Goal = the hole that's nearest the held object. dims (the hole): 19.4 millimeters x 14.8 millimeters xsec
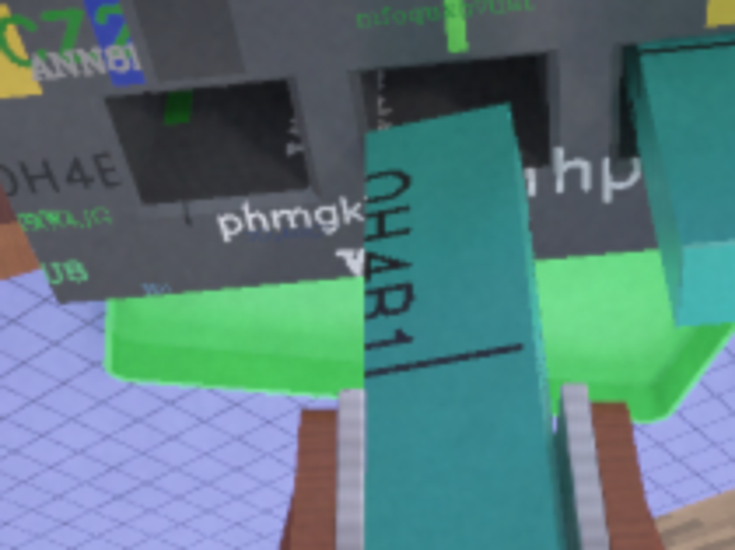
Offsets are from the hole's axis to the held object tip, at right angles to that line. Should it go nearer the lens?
Yes
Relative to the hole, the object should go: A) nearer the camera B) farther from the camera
A
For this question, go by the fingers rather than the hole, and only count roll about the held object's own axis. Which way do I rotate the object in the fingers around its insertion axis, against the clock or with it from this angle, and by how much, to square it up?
With the clock, 12°
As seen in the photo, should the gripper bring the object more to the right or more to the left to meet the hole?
It should bring it more to the right.
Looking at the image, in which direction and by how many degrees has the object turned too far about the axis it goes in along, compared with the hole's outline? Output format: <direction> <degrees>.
counterclockwise 7
